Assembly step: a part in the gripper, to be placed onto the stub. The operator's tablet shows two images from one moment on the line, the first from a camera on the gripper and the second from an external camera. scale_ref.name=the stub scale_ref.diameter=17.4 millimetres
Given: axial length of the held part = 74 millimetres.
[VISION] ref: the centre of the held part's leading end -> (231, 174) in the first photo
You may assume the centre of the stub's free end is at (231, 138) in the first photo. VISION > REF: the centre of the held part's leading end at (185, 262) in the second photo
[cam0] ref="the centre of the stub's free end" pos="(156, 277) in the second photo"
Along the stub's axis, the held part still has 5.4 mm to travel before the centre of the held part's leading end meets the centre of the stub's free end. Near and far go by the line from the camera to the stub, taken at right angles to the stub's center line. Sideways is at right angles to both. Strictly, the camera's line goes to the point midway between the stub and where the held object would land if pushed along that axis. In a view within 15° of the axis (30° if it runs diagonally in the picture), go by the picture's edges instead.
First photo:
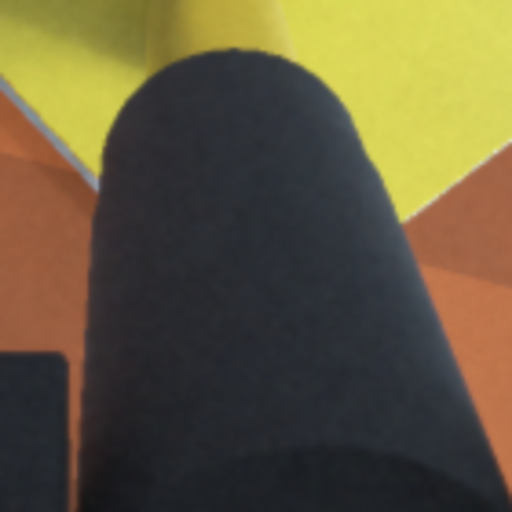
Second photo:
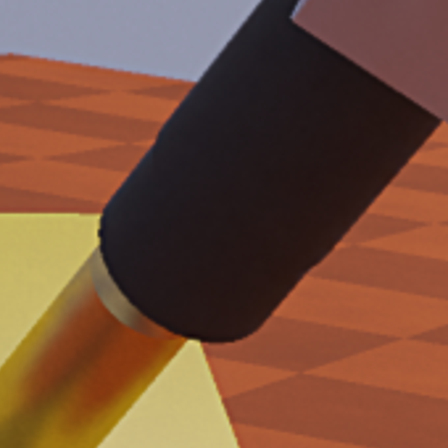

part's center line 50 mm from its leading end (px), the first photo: (273, 432)
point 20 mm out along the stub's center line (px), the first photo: (242, 214)
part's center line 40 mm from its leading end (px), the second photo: (334, 81)
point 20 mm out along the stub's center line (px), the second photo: (227, 190)
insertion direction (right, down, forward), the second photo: [-0.53, 0.57, 0.62]
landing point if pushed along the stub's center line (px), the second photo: (167, 285)
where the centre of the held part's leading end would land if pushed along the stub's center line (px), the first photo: (229, 155)
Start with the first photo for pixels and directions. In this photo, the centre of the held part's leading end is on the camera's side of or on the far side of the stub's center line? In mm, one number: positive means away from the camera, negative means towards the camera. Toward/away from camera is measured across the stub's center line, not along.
1.8
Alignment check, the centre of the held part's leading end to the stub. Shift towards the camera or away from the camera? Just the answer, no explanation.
towards
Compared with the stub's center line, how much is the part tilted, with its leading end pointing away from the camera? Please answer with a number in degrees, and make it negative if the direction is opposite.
0
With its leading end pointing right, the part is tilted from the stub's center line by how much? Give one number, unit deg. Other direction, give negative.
0
